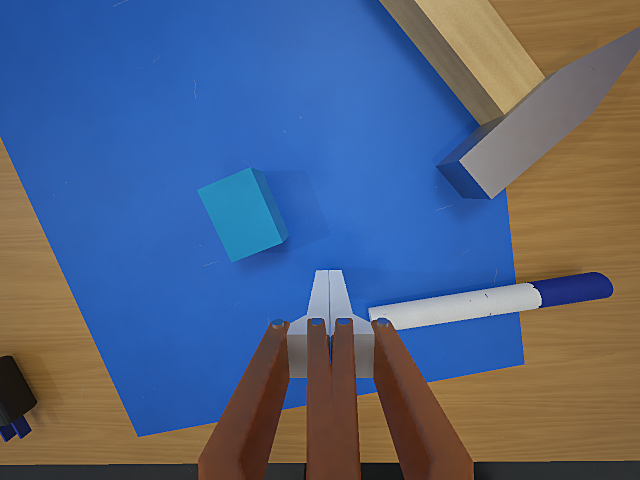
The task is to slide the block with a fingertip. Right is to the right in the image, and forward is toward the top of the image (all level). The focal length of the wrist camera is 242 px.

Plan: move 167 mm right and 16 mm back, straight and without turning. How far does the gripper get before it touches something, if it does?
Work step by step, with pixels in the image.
Path of the gripper's tip: [329, 284] to [593, 312]
Height above the table: 7 mm to 7 mm
After 34 mm, a finger hits the marker at [394, 305].
Answer: About 34 mm
